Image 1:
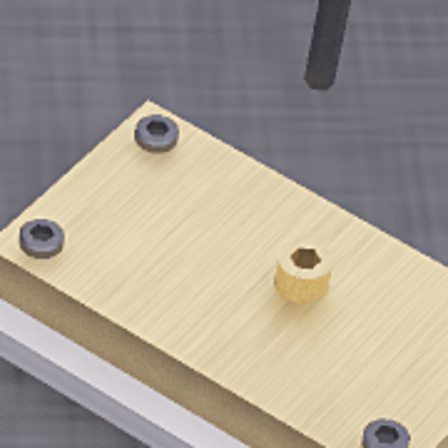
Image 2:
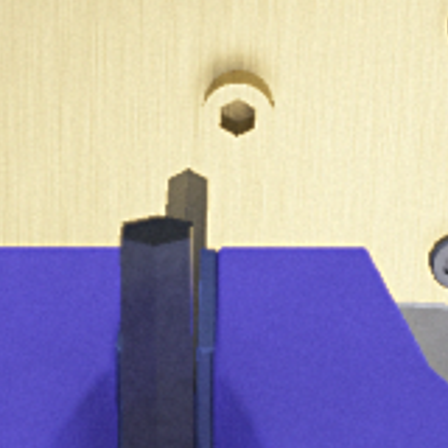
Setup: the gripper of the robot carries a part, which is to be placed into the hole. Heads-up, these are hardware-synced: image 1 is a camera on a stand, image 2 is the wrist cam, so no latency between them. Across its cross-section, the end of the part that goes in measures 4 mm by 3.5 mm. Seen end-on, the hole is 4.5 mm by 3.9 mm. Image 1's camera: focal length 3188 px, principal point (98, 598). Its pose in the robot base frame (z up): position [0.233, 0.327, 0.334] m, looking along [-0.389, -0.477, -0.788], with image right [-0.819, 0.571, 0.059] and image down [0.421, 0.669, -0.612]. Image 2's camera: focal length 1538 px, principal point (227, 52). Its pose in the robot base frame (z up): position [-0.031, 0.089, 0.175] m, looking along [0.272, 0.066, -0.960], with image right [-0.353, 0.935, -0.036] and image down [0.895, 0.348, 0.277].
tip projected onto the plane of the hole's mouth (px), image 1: (295, 235)
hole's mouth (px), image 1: (305, 258)
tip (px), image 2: (188, 188)

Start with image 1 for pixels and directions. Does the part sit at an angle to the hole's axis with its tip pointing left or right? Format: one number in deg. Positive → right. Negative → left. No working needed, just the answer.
-2
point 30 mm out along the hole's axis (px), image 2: (227, 225)
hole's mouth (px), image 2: (237, 117)

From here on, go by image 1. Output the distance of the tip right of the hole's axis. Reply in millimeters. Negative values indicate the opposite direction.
-1.9

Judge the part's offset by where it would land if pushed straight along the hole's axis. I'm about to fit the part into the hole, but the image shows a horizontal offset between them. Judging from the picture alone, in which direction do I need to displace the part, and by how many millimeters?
Right, 1.9 mm.
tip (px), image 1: (318, 82)
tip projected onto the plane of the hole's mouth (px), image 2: (204, 91)
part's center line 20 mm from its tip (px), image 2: (182, 283)
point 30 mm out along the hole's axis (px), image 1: (331, 97)
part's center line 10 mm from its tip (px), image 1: (330, 26)

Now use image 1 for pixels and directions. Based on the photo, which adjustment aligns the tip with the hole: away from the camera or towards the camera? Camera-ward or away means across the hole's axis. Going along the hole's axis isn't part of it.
towards

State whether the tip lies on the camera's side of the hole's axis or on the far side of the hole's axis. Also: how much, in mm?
4.2 mm to the far side

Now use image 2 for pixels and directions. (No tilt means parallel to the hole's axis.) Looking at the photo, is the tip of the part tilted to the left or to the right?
To the left.

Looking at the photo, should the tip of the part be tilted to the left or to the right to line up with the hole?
To the right.

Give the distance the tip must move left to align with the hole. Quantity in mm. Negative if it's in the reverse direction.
-3.8
